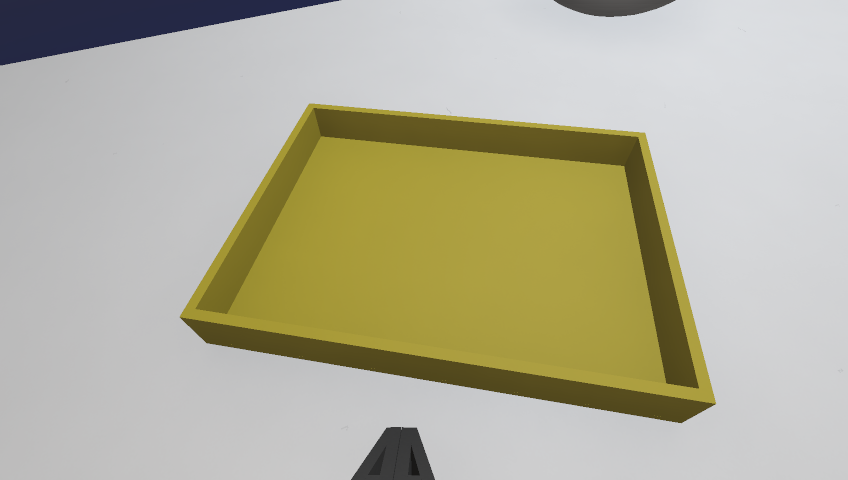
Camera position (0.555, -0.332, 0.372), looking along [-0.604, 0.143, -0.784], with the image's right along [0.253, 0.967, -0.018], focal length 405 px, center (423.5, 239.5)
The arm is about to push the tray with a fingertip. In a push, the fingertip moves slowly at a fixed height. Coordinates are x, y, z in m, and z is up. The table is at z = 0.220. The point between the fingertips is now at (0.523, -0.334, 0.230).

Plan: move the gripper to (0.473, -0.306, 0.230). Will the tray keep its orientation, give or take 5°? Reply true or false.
true

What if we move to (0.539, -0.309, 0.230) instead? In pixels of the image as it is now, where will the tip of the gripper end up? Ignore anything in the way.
(492, 471)

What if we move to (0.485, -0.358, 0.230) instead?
(317, 351)
